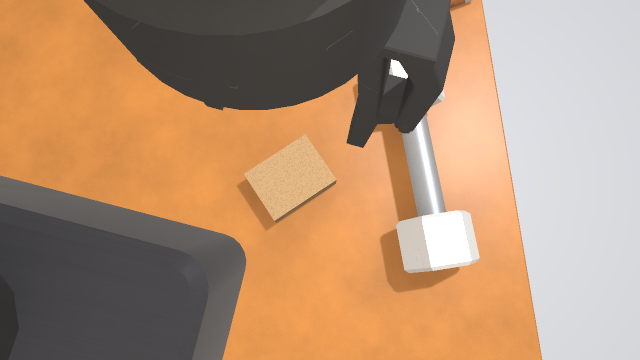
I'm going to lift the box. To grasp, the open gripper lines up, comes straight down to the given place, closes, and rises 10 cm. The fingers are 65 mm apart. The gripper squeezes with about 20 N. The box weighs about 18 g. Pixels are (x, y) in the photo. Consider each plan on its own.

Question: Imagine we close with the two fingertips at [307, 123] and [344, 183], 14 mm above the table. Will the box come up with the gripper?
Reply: No.

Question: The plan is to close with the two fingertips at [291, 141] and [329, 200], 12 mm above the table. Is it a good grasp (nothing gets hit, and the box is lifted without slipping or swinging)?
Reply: Yes.

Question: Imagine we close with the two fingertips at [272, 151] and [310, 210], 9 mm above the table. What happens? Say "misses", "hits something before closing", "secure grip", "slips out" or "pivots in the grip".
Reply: secure grip

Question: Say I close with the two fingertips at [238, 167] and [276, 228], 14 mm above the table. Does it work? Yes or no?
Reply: Yes

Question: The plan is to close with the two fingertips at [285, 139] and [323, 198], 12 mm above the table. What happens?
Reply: It's held firmly, and lifts cleanly.

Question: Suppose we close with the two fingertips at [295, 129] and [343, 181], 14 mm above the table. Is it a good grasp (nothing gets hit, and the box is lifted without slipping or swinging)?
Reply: Yes.
